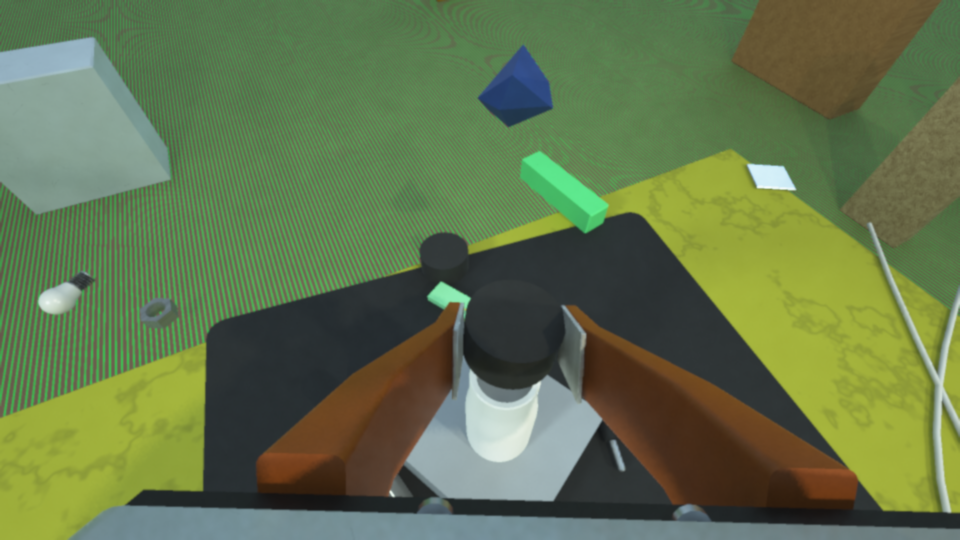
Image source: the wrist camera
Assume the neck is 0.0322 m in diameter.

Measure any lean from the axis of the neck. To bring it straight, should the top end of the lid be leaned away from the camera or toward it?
Lean it 5 degrees toward the camera.
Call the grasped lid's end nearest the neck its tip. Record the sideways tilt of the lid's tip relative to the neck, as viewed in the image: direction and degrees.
Left, 4°
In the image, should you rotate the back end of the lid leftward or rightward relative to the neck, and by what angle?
Leftward, 4°
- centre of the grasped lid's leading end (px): (508, 347)
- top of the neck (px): (505, 374)
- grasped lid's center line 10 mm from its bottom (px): (512, 333)
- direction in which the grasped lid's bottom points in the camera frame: [-0.10, 0.67, 0.73]
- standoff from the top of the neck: 24.4 mm
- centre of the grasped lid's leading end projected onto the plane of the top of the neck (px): (505, 373)
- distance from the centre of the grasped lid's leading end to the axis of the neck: 0.5 mm
